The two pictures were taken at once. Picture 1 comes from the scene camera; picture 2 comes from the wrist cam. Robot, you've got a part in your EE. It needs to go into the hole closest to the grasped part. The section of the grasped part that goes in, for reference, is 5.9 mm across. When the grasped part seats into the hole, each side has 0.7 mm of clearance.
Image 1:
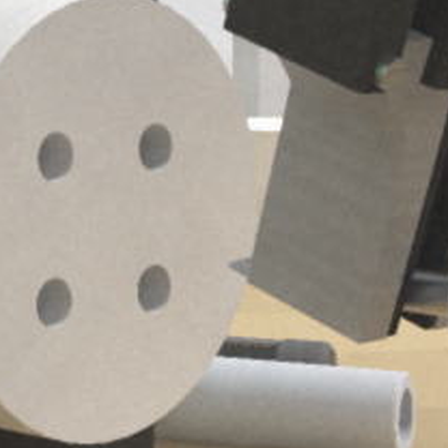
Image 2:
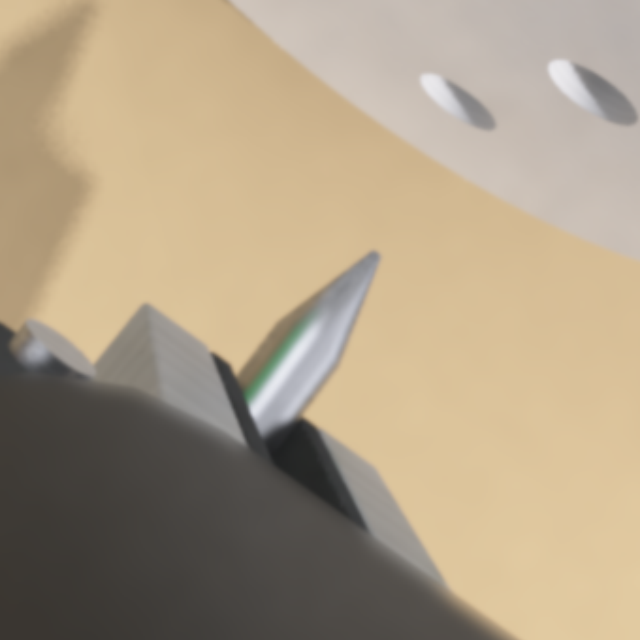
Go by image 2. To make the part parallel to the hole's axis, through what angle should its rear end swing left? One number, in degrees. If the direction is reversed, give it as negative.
-1.3
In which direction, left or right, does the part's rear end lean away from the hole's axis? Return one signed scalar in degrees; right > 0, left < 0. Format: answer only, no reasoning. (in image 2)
-1.3
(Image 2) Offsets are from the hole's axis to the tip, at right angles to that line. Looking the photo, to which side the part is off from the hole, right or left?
Right
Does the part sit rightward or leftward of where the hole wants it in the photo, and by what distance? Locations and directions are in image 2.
Rightward, 1.8 mm
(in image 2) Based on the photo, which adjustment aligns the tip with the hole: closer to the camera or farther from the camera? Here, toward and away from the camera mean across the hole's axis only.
Farther
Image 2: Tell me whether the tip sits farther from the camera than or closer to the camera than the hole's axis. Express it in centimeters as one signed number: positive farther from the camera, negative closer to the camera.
-0.49
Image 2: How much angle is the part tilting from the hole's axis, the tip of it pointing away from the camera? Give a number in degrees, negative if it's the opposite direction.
1.5
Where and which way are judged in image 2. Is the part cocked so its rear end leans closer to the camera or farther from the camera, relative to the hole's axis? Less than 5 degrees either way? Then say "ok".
ok
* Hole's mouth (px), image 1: (154, 289)
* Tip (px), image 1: (230, 264)
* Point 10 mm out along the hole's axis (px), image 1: (205, 297)
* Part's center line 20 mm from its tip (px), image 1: (336, 279)
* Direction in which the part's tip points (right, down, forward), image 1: [-0.66, 0.02, 0.75]
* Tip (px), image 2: (376, 253)
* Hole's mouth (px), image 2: (458, 102)
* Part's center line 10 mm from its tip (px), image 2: (298, 356)
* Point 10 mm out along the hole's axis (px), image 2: (385, 202)
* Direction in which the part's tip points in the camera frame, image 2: [0.61, -0.79, 0.09]
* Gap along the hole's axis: 1.48 cm
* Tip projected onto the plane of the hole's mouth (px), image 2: (488, 99)
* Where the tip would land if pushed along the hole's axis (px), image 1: (154, 253)
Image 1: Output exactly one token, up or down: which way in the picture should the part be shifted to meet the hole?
down
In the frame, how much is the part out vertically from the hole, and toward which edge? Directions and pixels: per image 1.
5.1 mm, toward the top edge
